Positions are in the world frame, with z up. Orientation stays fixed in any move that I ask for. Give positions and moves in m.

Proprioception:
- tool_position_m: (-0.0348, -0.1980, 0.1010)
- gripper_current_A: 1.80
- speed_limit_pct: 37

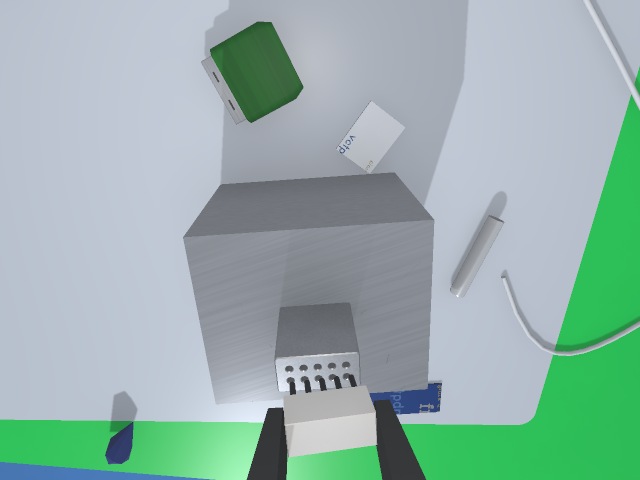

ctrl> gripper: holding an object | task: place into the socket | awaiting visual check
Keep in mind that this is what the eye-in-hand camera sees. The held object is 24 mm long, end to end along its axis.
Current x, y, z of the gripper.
(-0.0348, -0.1980, 0.1010)
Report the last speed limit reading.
37%
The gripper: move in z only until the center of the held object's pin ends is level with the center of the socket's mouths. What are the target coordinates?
(-0.0348, -0.1980, 0.0934)
